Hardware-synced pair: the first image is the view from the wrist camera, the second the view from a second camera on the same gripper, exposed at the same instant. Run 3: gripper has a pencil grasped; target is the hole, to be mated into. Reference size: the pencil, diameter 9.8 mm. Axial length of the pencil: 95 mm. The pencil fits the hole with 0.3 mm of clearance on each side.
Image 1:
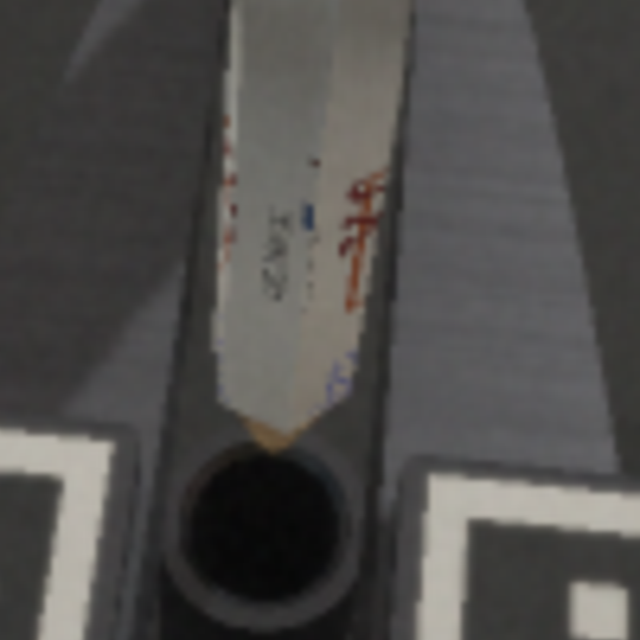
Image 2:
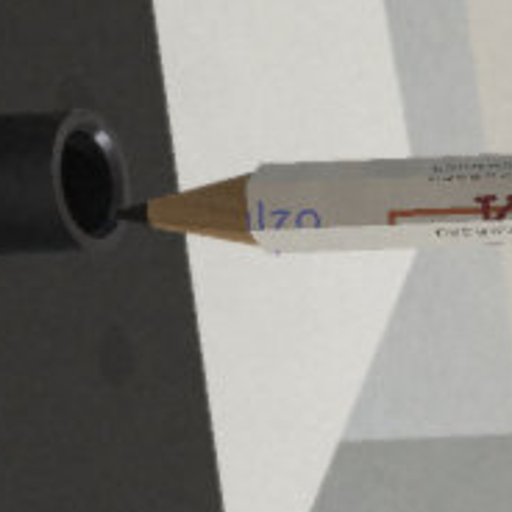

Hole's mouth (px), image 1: [265, 523]
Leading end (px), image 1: [272, 450]
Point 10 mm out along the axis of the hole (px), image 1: [270, 470]
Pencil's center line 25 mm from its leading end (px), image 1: [288, 301]
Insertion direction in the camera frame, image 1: [-0.09, 0.58, 0.81]
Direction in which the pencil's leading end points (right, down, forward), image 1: [-0.09, 0.58, 0.81]
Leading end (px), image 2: [117, 214]
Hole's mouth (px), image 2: [93, 181]
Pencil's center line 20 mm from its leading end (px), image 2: [306, 207]
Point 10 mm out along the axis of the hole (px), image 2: [192, 177]
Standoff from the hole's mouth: 0.2 mm
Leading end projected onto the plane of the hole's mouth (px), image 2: [116, 214]
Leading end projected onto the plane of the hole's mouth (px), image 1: [272, 451]

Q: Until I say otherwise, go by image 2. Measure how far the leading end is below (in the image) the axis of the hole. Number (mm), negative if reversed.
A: 3.6

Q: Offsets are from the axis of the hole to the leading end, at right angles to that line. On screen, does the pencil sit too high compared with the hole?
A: No

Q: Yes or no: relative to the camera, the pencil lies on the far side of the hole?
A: Yes

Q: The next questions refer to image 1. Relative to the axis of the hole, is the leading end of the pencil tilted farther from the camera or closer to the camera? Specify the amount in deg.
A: 0 degrees
